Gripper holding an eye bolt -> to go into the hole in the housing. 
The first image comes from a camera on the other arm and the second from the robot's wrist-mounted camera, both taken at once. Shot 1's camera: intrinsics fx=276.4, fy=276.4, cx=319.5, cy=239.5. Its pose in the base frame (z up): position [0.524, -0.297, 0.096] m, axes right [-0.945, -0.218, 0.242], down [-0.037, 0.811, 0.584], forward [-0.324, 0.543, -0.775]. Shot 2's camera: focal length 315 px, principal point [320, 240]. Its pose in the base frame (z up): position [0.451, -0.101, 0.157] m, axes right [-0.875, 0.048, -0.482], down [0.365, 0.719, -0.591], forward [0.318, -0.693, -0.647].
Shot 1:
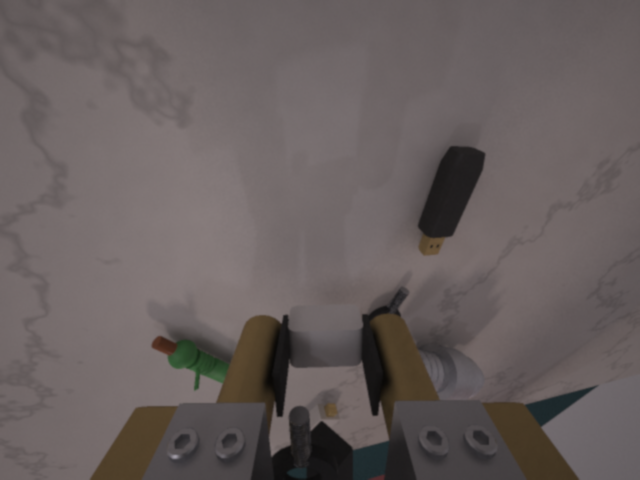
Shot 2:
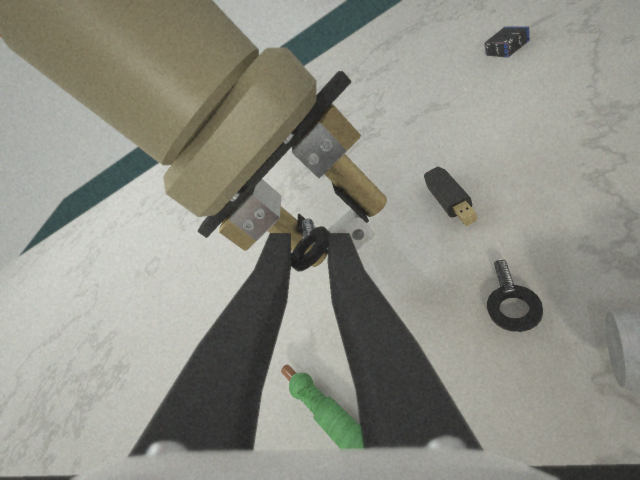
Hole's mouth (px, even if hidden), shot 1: [340, 355]
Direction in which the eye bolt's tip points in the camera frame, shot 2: [-0.06, -0.45, 0.89]

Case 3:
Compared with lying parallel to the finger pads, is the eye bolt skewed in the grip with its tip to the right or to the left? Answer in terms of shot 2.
Left
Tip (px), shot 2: [308, 223]

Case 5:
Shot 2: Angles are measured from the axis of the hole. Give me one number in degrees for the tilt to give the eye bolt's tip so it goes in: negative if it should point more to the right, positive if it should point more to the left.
-2°
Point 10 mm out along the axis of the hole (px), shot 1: [339, 377]

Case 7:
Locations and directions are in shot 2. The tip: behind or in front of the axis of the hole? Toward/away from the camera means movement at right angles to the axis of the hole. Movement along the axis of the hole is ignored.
In front
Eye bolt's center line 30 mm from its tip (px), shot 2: [310, 253]
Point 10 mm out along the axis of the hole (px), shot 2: [361, 243]
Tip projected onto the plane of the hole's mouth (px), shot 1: [298, 414]
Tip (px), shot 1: [299, 414]
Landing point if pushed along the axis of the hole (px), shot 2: [308, 223]
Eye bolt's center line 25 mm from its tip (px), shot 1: [302, 472]
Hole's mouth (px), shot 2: [358, 234]
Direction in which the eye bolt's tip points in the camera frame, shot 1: [-0.02, -0.94, -0.35]

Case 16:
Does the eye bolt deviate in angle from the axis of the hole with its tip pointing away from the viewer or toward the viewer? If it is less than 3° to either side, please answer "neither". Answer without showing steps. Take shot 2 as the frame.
neither

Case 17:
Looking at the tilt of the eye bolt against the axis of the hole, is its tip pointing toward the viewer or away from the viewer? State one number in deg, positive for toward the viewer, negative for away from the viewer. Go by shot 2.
+1

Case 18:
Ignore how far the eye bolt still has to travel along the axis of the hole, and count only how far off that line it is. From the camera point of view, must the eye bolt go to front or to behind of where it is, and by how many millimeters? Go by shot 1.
To behind, 23 mm

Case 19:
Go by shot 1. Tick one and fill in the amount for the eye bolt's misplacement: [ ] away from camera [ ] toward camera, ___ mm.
Toward camera, 23 mm
